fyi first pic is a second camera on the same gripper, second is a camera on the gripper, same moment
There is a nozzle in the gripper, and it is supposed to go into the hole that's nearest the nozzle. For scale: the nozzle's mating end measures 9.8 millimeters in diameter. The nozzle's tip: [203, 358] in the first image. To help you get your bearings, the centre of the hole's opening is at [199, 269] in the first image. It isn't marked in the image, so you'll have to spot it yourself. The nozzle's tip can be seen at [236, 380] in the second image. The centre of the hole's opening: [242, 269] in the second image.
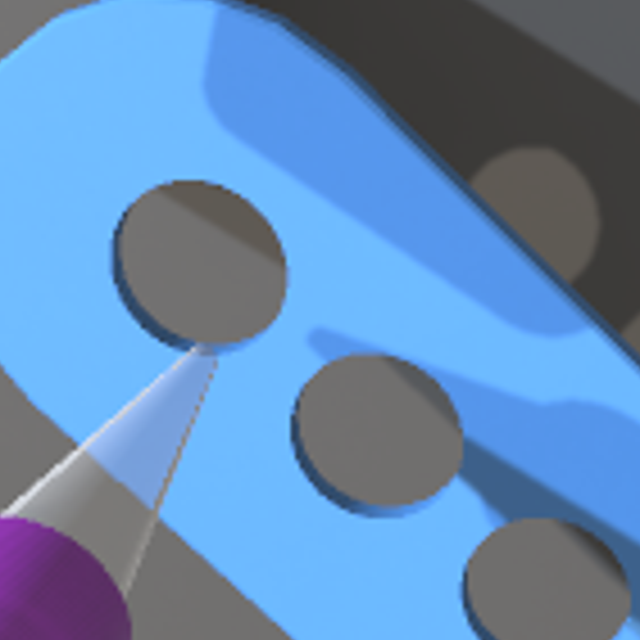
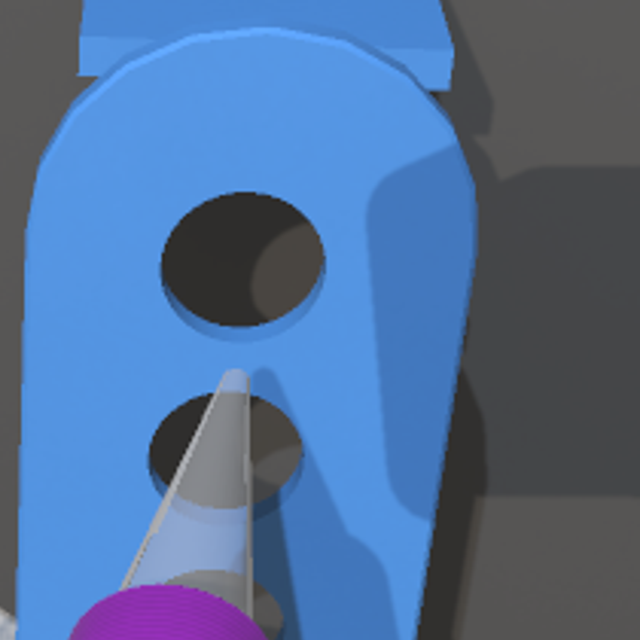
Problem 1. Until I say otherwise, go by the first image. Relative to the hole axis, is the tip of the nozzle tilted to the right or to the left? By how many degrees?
right, 4 degrees

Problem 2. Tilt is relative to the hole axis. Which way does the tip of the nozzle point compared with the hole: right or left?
Right

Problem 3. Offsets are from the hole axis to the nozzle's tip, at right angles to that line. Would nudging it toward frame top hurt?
No

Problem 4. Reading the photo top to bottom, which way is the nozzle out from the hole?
Toward the bottom

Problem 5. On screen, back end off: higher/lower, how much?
Lower, 7°

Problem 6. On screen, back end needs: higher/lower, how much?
Higher, 7°
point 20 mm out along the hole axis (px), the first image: [121, 356]
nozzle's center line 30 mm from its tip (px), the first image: [53, 571]
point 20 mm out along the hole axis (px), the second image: [249, 394]
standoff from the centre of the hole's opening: 10.3 mm
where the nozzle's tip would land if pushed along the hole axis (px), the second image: [233, 317]
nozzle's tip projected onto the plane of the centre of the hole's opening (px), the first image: [239, 314]

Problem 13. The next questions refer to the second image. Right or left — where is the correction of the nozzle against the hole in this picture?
Right

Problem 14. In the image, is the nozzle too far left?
Yes
